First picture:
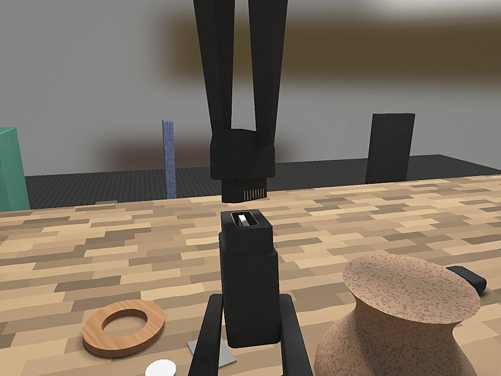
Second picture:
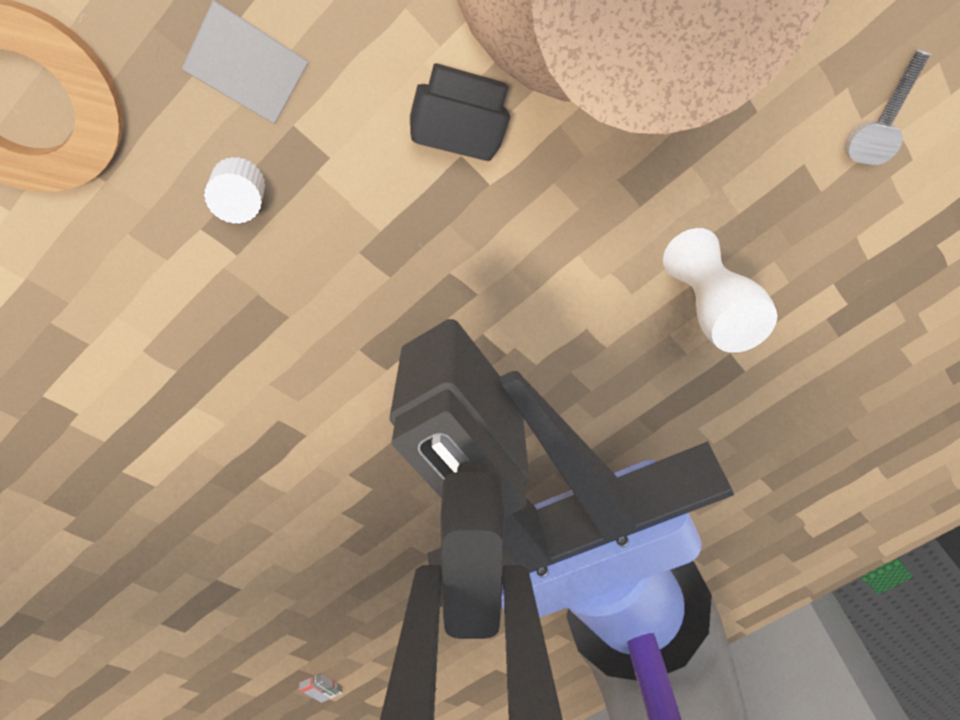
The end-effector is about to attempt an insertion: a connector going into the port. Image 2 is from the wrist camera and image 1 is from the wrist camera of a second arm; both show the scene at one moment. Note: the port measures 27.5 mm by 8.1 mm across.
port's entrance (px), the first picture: (243, 218)
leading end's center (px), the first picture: (245, 199)
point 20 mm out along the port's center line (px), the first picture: (241, 168)
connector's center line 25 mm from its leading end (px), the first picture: (244, 135)
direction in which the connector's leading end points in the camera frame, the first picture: [0.02, 1.00, 0.06]
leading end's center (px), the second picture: (472, 506)
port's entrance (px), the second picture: (461, 474)
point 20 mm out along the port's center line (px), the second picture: (459, 534)
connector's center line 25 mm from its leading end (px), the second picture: (472, 583)
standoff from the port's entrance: 0.82 cm
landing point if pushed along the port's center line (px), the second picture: (472, 483)
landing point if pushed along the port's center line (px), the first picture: (246, 220)

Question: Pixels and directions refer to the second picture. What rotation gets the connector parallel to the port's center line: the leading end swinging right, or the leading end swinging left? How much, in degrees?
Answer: 0 deg

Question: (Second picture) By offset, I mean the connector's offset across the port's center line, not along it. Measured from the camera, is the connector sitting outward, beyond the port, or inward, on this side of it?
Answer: Outward

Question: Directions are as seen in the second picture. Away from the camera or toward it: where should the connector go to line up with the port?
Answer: Toward it

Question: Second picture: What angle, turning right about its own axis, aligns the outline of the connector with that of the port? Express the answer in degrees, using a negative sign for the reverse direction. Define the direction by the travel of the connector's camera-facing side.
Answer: -34

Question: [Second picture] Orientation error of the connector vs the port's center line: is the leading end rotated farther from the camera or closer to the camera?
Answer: farther
